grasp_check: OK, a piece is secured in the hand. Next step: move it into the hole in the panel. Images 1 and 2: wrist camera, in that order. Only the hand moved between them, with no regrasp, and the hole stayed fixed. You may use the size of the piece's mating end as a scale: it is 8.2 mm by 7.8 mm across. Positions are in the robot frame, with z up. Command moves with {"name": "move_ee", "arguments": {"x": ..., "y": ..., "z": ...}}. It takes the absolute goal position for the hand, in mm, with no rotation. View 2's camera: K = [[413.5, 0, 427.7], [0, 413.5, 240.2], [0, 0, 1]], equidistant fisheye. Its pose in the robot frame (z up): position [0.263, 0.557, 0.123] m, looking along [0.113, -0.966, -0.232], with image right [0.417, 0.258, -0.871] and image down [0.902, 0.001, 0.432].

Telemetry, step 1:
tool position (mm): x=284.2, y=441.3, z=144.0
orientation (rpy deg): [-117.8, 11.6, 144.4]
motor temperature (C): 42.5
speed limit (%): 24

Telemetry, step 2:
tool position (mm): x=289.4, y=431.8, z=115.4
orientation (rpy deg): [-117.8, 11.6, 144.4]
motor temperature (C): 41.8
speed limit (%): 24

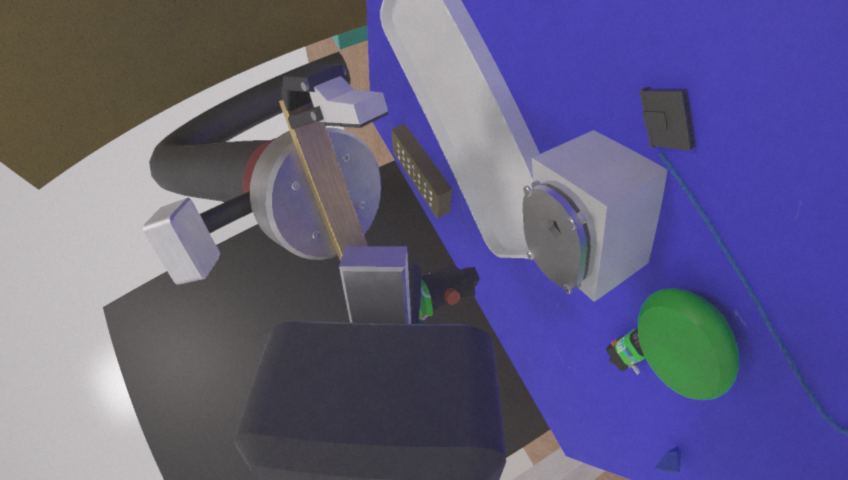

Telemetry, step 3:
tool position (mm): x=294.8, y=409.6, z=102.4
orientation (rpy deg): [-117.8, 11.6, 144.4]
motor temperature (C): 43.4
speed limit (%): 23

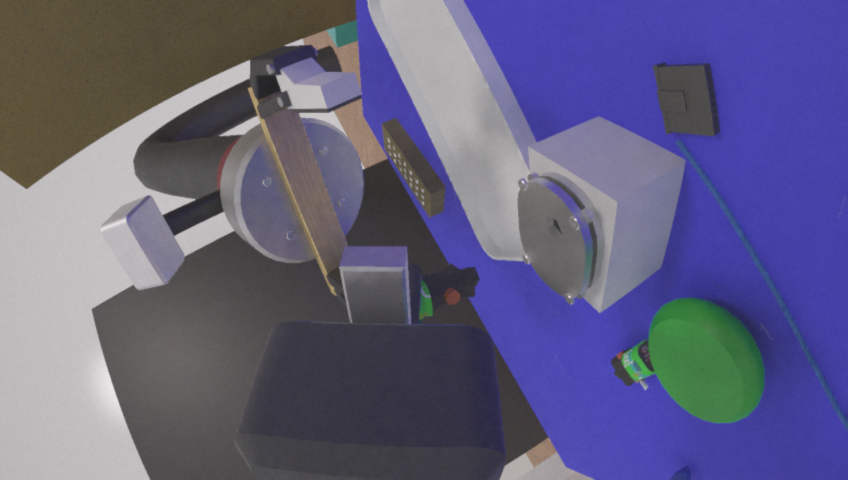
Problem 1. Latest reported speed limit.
23%
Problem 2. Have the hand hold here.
{"name": "move_ee", "arguments": {"x": 294.8, "y": 409.6, "z": 102.4}}
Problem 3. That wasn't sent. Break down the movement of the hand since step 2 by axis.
x=5.4, y=-22.2, z=-13.0
